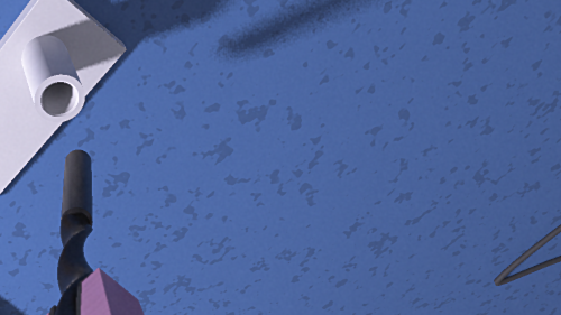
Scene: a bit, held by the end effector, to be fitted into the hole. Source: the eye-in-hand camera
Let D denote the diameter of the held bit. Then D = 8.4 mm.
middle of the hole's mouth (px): (59, 99)
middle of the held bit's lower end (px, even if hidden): (78, 161)
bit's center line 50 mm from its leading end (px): (76, 235)
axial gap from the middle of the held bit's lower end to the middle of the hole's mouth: 4.4 mm
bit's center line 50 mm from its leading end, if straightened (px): (116, 270)
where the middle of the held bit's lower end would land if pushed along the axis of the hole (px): (75, 153)
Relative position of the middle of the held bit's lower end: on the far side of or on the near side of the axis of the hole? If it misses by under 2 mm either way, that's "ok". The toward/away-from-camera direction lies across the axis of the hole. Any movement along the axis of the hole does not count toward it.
far side
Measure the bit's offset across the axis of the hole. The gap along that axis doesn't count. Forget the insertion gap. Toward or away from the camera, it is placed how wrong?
Too far away from the camera
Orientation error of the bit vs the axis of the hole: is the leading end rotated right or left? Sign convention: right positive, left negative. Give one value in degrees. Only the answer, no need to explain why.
7.5
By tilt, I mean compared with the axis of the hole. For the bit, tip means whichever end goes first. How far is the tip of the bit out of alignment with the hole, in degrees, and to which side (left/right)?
7.5 degrees, right
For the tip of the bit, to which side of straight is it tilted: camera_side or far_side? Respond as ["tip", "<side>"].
["tip", "far_side"]
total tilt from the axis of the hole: 18.0°
